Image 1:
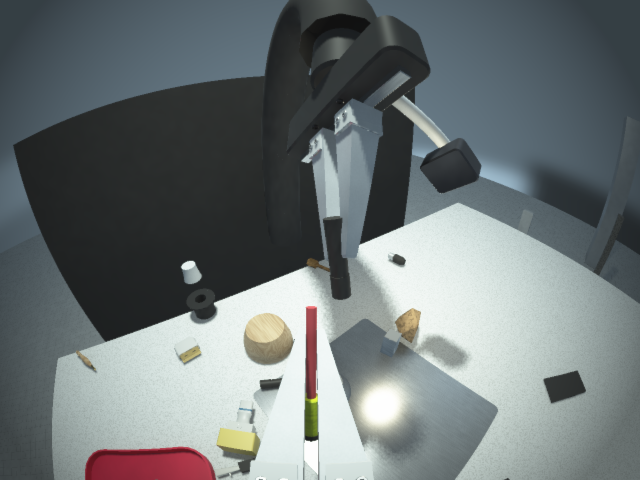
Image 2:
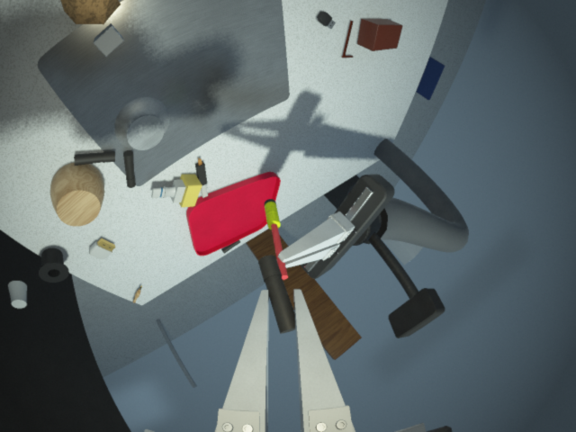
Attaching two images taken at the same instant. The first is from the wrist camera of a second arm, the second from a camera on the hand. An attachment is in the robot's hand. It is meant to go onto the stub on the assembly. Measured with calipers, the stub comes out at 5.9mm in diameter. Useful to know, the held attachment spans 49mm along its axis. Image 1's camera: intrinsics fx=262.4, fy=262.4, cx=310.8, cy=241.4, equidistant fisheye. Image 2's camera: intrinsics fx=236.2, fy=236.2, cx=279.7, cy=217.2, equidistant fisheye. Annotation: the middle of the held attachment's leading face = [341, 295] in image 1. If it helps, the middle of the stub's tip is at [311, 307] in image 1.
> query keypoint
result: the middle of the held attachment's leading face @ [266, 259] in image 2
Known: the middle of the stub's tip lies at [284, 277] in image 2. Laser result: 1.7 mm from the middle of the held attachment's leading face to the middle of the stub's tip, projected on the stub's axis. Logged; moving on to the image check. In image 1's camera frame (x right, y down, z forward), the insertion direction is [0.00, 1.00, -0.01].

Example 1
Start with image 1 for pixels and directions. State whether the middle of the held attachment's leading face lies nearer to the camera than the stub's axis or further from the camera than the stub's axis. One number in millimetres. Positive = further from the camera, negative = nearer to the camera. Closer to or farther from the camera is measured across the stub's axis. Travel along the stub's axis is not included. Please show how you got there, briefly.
Image 1: leading end at [341, 295], stub at [311, 307]
Image 2: leading end at [266, 259], stub at [284, 277]
Let g be the gap along the axis, d the offset away from image 1's camera, and s the offset to the right in image 1
s ≈ 17.4 mm
In image 1 it looks 6.9 mm out along the axis: 0.97 g + 0.24 d - 0.02 s = 6.9
In image 2 it looks -8.8 mm across the axis (right is positive): -0.81 d + 0.58 s = -8.8
Solving: g = 1.7 mm, d = 23.3 mm
=> 23.3

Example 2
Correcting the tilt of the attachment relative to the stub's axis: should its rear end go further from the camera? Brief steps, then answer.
If it were straight, the attachment would be seen about 79° from end-on
It's seen about 64° from end-on
Its rear end leans 79 - 64 = 15° nearer to the camera, so its leading end points further from the camera
=> Yes

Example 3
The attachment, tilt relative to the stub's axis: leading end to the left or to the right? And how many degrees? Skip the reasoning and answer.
6 degrees right

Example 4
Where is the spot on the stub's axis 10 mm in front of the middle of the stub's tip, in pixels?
[311, 288]

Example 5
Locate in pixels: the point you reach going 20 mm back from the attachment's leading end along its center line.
[338, 265]

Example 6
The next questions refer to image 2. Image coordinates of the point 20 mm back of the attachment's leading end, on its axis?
[275, 287]

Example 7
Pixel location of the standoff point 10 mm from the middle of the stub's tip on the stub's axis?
[286, 288]

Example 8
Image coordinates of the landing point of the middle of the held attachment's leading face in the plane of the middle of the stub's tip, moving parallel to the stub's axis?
[266, 257]

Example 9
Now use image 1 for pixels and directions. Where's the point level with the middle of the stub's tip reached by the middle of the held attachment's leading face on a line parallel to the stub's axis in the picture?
[341, 298]
